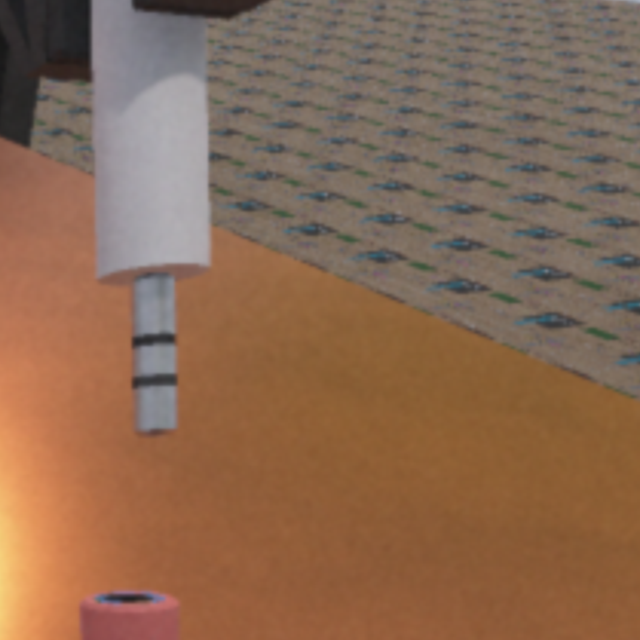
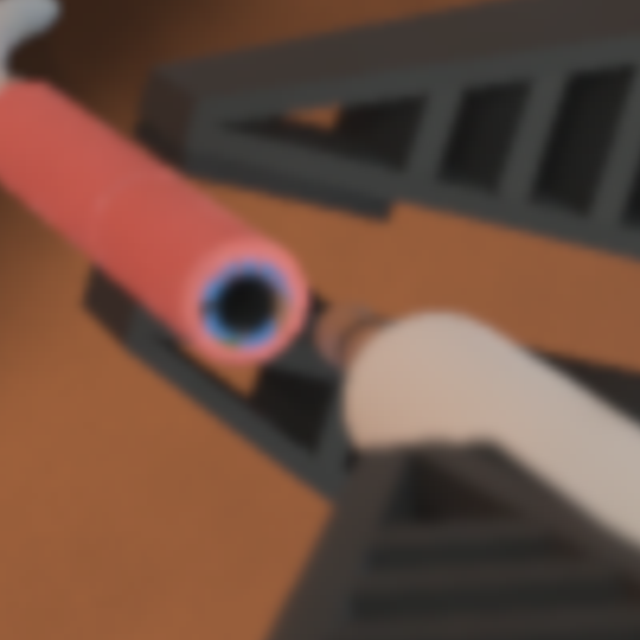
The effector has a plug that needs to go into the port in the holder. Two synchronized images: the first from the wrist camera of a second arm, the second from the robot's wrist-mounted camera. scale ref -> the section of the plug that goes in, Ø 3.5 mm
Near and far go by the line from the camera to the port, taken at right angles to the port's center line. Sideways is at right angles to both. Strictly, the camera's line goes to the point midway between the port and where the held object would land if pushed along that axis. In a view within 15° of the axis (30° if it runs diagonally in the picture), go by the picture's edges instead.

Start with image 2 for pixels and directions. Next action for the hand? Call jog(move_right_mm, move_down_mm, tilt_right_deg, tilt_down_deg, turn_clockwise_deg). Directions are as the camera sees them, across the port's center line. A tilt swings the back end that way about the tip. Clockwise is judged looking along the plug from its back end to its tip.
jog(0.4, 3.0, 7, 5, 0)
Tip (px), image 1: (155, 436)
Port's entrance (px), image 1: (128, 598)
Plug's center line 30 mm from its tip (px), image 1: (149, 89)
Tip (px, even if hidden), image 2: (345, 331)
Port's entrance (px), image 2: (246, 304)
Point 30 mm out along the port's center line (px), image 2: (492, 494)
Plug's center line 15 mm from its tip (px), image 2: (442, 405)
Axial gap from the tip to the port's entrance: 13.9 mm
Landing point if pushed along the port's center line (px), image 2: (242, 256)
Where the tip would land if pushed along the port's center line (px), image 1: (156, 594)

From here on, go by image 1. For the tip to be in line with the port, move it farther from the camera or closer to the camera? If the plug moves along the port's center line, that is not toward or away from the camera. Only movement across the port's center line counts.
Closer

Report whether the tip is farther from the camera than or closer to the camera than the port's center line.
Farther

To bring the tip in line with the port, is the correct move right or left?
Left

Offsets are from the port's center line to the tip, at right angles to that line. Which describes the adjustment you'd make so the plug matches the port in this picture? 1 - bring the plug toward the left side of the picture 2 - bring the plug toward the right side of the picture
1
